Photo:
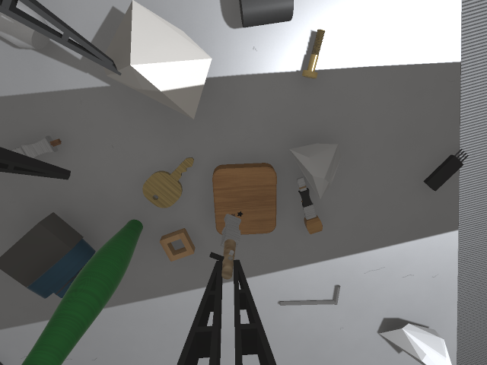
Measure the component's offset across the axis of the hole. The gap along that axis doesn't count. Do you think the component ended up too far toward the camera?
Yes
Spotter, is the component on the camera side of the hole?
Yes
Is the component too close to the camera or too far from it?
Too close
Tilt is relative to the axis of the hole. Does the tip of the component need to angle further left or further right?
Further left
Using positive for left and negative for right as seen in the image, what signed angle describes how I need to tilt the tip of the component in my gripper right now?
3°
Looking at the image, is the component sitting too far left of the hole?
Yes
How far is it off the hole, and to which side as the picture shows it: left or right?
4.8 mm to the left
